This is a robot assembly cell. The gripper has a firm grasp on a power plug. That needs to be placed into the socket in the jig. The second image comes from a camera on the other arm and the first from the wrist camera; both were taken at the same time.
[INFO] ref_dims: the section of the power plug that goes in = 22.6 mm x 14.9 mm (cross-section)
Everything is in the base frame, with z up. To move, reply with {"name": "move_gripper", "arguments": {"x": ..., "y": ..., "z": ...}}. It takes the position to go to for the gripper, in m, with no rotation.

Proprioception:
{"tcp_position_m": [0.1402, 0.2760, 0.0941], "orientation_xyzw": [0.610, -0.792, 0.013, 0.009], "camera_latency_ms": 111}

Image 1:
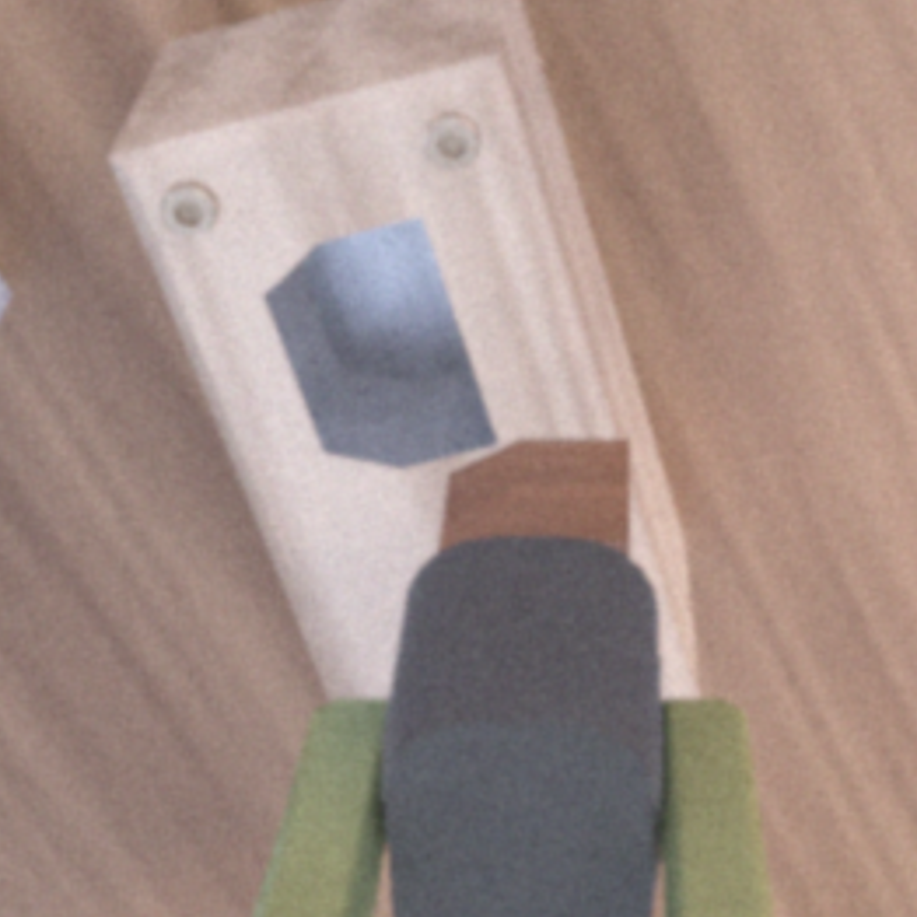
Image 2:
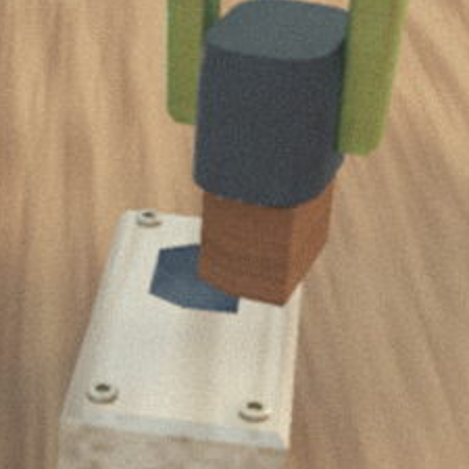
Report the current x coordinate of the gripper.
0.1402 m
